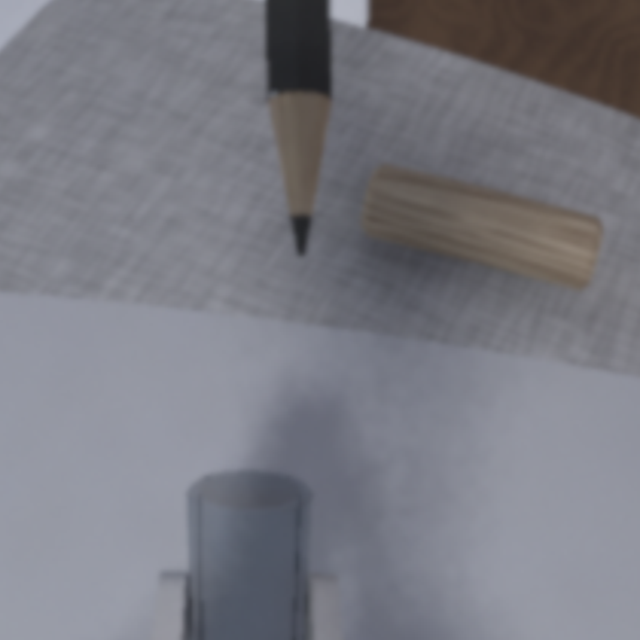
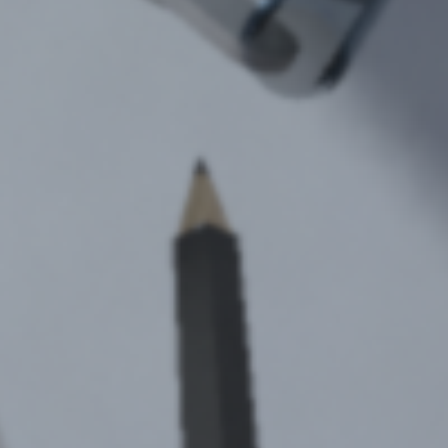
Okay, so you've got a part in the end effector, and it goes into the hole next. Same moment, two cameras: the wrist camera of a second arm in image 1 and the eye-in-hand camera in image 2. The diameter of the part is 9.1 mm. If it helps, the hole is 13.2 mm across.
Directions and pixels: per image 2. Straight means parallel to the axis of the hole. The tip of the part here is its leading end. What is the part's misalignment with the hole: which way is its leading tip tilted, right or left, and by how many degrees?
Left, 18.7 degrees
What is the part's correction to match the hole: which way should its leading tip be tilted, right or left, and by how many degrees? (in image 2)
Right, 18.7 degrees
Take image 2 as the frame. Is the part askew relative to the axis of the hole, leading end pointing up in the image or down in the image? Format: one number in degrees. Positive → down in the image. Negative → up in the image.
-8.1
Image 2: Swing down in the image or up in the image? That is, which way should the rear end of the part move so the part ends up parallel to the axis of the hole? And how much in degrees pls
Up, 8.1°
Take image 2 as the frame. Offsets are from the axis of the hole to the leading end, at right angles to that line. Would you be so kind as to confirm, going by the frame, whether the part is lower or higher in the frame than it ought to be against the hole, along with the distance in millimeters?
Lower, 4.1 mm
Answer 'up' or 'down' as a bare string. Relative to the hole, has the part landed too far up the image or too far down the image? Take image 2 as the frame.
down
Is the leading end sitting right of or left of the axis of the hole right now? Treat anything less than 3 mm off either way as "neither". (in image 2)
Left
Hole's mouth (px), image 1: [249, 490]
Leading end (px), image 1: [301, 256]
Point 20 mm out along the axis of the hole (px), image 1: [252, 340]
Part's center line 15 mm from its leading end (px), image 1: [300, 137]
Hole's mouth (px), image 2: [294, 49]
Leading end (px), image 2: [200, 160]
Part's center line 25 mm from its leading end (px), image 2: [207, 278]
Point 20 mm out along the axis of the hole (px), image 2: [256, 102]
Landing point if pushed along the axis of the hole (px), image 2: [263, 72]
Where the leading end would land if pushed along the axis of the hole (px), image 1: [294, 496]
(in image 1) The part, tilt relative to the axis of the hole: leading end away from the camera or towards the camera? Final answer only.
Towards
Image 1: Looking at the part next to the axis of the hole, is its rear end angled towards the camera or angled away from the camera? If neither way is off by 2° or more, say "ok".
Away
